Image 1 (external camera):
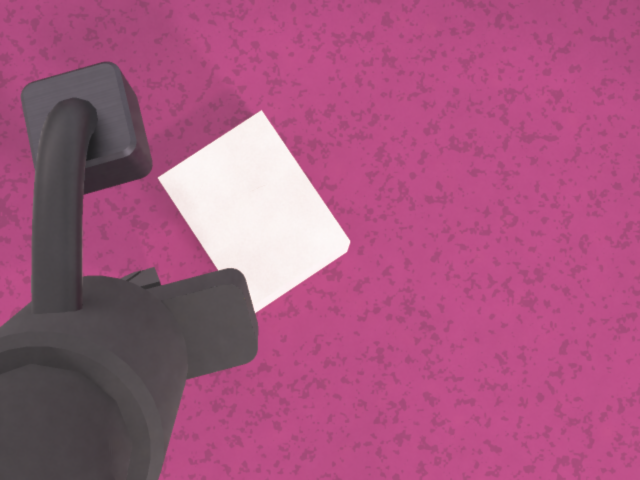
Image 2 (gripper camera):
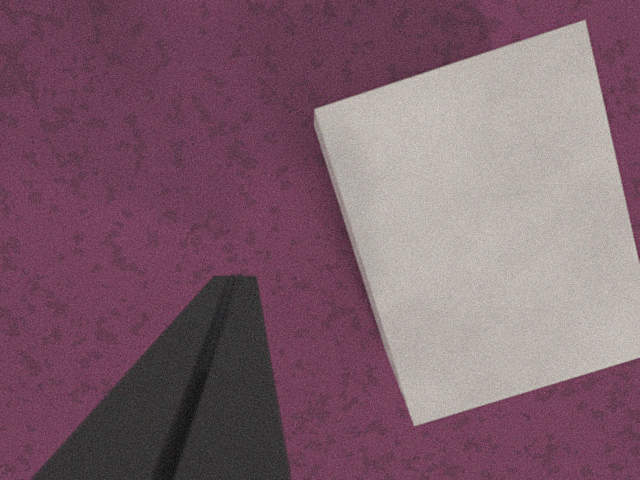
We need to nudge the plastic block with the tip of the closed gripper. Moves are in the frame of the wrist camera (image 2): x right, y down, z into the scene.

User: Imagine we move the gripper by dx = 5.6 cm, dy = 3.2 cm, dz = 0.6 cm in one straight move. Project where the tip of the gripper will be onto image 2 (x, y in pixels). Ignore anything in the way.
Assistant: [450, 416]

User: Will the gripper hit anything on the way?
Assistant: Yes.

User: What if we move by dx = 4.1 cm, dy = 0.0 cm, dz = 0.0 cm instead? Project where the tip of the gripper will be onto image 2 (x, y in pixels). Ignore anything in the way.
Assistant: [396, 299]

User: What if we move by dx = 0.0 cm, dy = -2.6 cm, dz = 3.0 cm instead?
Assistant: [252, 205]

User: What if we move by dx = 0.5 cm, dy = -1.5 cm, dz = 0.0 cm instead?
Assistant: [256, 240]

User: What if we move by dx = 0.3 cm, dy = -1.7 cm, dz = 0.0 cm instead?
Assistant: [247, 235]
